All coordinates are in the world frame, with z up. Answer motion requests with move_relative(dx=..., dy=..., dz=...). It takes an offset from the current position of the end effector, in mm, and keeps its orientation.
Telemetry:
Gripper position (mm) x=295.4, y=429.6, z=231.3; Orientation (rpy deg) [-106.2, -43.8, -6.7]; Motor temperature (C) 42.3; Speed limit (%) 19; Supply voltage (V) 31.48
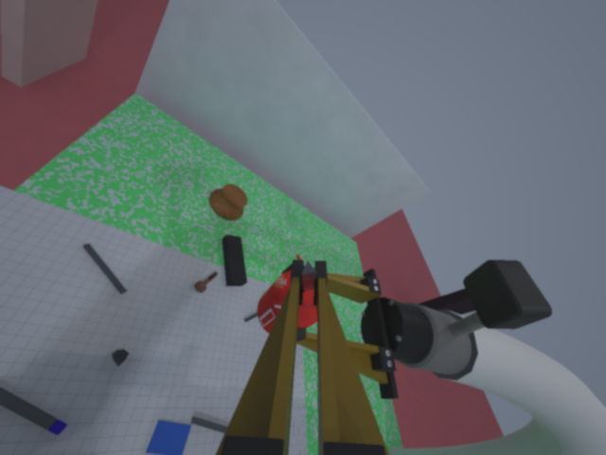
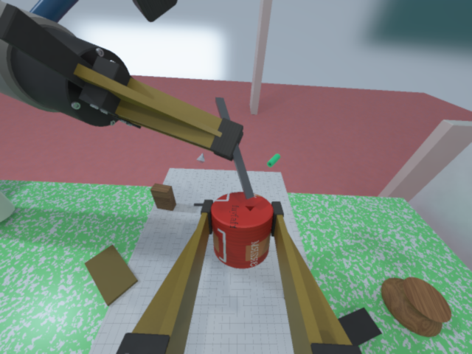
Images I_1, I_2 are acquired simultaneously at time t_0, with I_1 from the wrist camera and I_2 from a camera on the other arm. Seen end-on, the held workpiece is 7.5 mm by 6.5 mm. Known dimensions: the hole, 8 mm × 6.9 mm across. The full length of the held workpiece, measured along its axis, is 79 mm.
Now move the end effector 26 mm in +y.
move_relative(dx=0.0, dy=26.0, dz=0.0)
